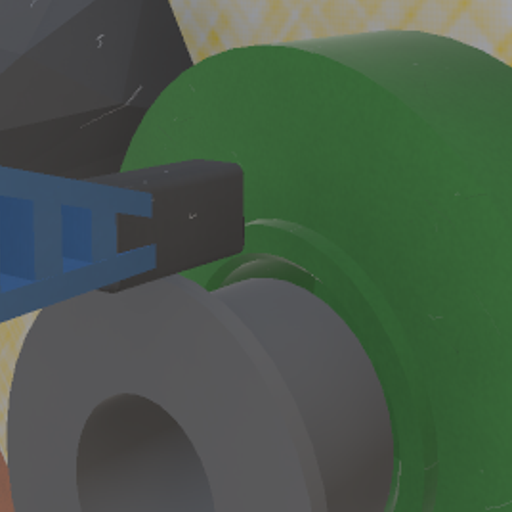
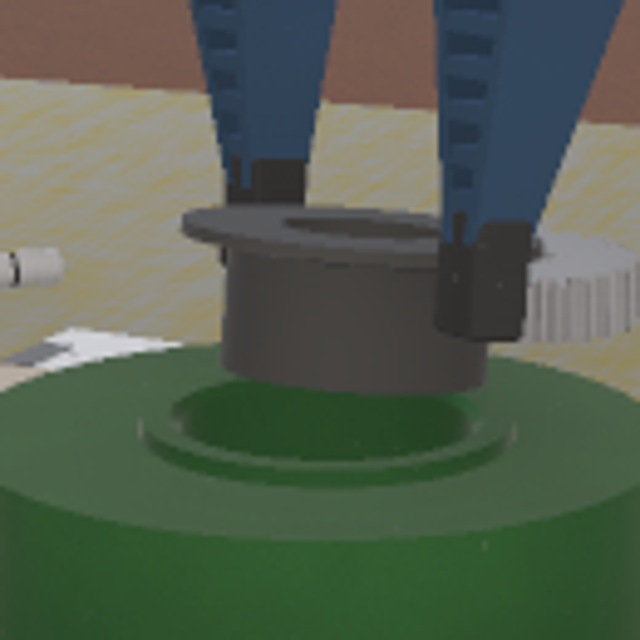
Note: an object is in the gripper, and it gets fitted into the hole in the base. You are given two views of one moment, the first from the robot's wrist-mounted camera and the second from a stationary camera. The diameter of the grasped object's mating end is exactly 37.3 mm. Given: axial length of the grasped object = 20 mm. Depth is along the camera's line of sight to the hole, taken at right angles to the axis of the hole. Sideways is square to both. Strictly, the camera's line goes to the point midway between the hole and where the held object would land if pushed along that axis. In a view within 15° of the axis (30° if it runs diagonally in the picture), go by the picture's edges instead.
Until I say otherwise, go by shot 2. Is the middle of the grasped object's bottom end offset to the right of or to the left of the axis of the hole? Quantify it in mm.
Right, 3.6 mm
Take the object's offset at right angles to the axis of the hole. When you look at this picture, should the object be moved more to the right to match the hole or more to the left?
left
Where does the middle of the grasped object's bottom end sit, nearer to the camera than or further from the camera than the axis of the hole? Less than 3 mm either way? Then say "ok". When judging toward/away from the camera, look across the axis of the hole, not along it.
Further
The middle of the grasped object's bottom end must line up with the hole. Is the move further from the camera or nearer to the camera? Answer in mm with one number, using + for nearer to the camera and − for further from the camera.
+4.5
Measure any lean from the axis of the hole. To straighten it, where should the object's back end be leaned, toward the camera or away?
It should be leaned toward the camera.
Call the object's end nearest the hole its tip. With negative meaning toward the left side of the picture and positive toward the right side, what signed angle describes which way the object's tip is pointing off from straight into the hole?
-3°
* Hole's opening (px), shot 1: (284, 407)
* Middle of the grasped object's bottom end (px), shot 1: (279, 420)
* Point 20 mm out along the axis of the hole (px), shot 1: (148, 484)
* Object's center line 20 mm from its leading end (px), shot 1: (142, 498)
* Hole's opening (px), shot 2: (326, 415)
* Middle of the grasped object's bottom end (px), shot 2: (353, 372)
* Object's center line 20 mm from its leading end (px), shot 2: (362, 228)
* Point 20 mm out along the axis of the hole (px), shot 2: (327, 274)
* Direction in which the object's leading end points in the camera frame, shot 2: [-0.07, 0.98, 0.16]
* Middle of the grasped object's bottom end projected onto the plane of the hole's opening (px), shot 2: (352, 406)
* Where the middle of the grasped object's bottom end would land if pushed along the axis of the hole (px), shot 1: (309, 402)
